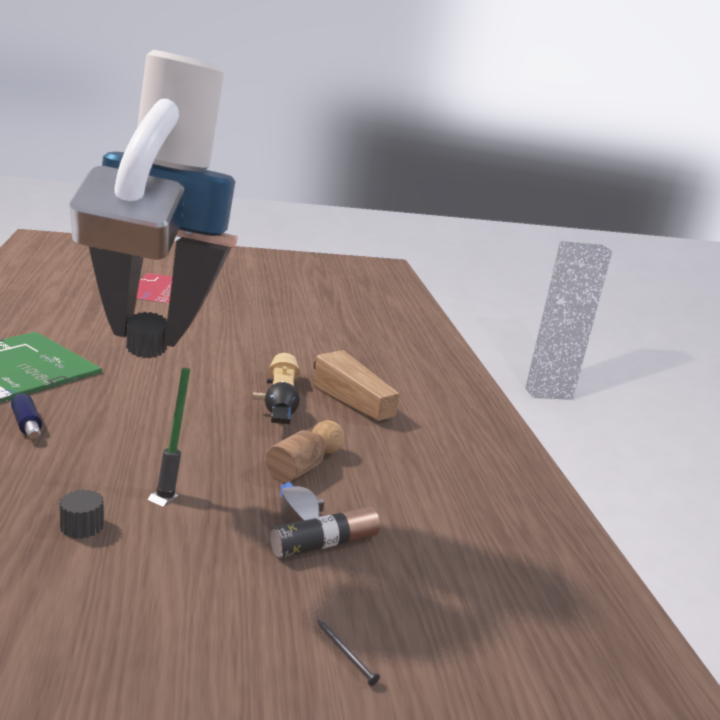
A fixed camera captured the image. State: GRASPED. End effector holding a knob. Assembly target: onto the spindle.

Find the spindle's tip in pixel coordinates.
(186, 368)
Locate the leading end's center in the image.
(146, 346)
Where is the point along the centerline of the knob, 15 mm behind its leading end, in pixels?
(147, 326)
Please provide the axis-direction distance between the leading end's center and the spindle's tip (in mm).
8.1 mm
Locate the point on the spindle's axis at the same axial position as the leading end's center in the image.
(188, 356)
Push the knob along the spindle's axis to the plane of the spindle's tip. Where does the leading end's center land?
(144, 359)
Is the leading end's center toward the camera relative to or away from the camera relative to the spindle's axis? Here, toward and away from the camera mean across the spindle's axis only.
away
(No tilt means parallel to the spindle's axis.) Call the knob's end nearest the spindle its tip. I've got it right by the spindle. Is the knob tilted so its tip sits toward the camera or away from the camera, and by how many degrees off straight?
Tip away from the camera, 21°
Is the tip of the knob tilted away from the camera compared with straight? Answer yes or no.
yes
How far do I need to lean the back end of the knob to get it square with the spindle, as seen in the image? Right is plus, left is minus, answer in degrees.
4°
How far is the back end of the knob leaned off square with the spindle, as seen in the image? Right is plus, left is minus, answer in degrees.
-4°
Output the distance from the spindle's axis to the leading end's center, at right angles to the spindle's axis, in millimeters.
25.9 mm
